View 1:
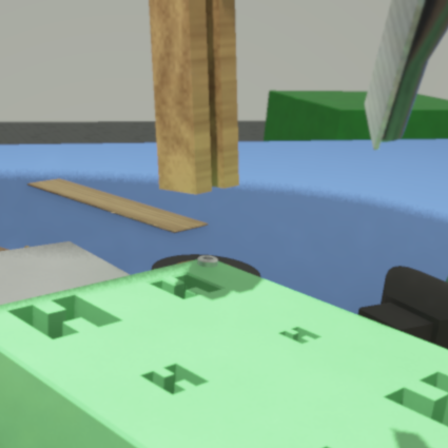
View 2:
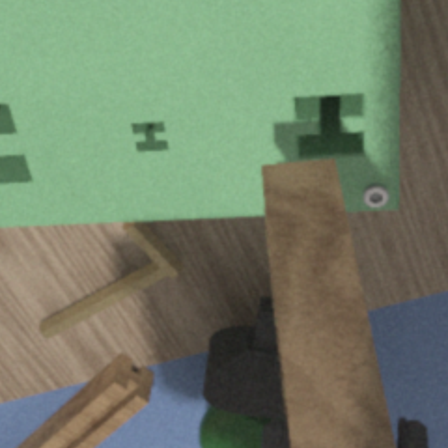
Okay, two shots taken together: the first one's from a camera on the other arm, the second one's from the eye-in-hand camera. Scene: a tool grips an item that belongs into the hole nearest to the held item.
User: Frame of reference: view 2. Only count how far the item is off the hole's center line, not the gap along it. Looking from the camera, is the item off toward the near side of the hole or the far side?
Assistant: Near side
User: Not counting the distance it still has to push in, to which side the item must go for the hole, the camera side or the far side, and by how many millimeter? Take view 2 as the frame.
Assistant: To the far side, 3 mm.
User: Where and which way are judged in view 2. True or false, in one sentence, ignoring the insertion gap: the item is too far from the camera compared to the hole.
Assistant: False, it is not too far from the camera.
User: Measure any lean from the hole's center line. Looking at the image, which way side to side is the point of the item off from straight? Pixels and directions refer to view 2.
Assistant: Left
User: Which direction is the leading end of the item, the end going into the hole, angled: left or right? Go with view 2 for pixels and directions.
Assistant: left
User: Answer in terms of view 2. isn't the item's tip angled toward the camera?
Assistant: no
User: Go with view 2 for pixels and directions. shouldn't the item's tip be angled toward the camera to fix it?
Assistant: yes
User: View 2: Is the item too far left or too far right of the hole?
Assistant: left
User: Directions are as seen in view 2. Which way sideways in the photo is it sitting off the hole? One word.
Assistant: left
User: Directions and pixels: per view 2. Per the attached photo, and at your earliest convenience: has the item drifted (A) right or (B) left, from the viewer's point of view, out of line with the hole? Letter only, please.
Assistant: B
